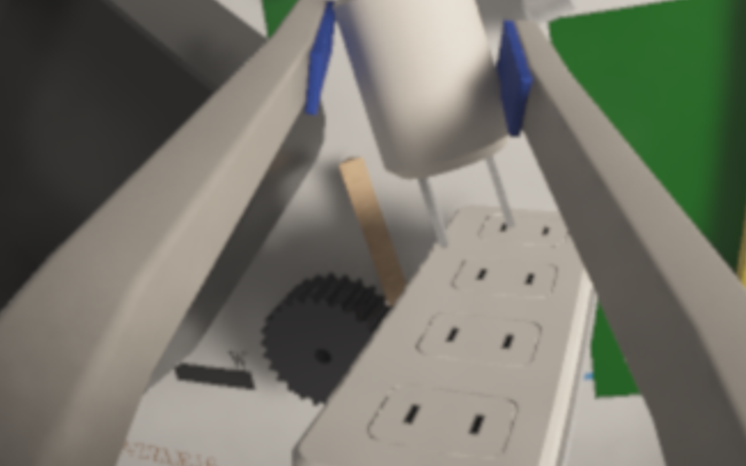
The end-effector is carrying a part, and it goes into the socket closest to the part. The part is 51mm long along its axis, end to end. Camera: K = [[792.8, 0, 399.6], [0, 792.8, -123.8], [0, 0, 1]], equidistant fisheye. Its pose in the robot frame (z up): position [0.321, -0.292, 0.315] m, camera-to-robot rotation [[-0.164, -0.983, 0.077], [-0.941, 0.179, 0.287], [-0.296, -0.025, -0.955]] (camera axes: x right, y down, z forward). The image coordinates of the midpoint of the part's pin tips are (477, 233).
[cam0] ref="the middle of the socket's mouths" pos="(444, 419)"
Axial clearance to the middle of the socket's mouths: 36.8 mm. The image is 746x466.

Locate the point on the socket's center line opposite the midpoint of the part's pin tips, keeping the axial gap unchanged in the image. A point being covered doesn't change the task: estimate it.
(450, 256)

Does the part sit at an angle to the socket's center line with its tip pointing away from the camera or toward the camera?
toward

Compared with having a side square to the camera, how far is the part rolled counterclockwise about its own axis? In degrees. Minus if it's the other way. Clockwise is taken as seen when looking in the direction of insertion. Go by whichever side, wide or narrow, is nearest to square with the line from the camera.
-3

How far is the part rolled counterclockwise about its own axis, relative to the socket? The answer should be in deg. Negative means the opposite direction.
15

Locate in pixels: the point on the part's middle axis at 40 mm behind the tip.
(412, 33)

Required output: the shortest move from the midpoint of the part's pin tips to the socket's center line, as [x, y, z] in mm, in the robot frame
[0.5, 2.4, 11.0]

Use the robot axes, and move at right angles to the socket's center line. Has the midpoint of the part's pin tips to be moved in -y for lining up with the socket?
no

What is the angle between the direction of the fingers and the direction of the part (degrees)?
109°

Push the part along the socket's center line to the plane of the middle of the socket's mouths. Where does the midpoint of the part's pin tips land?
(469, 391)

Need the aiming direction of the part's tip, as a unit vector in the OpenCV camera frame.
[0.30, 0.94, -0.16]

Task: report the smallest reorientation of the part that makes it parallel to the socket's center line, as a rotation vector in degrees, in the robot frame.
[0, -2, -20]

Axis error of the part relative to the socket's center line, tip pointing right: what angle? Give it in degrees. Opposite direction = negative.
19

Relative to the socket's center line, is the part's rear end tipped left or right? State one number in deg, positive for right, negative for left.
-19

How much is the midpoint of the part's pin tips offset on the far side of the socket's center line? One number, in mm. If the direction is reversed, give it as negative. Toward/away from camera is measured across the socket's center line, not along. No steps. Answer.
10.2

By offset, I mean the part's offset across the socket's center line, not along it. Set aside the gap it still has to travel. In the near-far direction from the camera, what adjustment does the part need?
Move it nearer the camera.

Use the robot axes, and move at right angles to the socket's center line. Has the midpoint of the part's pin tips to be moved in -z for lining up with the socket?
no
